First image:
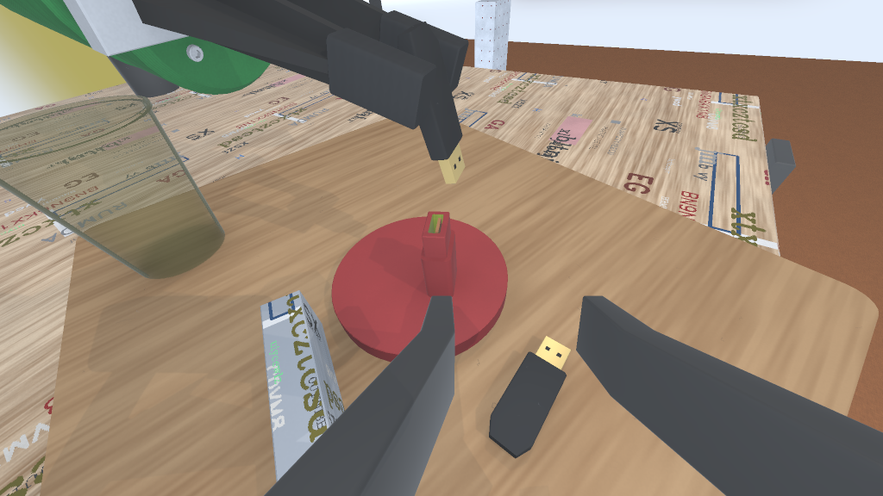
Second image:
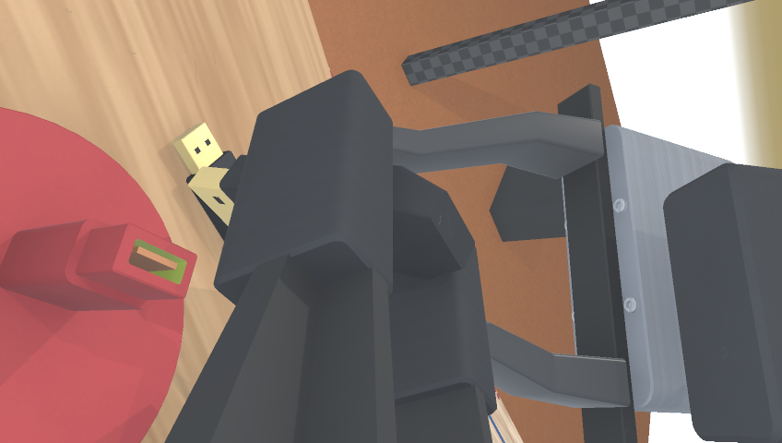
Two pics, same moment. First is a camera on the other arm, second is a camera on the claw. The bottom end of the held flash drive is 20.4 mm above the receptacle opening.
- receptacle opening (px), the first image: (436, 223)
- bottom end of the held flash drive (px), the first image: (455, 175)
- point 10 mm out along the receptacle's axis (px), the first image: (434, 205)
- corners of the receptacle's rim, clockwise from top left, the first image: (432, 214), (443, 214), (440, 233), (427, 232)
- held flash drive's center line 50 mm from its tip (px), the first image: (412, 30)
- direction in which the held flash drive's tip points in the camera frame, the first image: [0.29, 0.69, 0.66]
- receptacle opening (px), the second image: (158, 262)
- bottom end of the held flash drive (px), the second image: (215, 197)
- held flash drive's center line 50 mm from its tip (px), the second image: (450, 230)
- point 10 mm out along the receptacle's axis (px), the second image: (191, 259)
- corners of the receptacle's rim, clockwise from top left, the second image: (136, 237), (187, 261), (180, 285), (127, 263)
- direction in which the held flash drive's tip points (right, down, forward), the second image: [-0.79, -0.11, 0.60]
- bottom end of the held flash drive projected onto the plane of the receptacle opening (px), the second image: (145, 208)
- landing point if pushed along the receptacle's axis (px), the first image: (457, 214)

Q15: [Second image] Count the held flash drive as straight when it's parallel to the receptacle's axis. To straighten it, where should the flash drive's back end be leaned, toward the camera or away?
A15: It should be leaned away from the camera.

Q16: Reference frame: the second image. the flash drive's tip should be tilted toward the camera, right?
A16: yes

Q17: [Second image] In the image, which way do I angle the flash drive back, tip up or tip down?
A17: Tip down

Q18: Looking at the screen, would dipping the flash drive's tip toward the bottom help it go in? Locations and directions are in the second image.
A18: Yes

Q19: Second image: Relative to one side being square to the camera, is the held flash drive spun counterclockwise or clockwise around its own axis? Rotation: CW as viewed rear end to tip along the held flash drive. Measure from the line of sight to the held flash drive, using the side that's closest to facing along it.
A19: clockwise

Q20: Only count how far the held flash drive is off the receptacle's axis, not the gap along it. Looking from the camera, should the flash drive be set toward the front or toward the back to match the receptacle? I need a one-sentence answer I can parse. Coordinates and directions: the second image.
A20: It should be set toward the back.

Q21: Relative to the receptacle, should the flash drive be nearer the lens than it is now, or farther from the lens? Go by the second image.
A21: Farther

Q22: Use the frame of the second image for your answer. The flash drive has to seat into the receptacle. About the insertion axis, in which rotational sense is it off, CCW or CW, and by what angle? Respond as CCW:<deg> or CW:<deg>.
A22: CW:14

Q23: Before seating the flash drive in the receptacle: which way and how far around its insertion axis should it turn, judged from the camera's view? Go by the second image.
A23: counterclockwise 14°
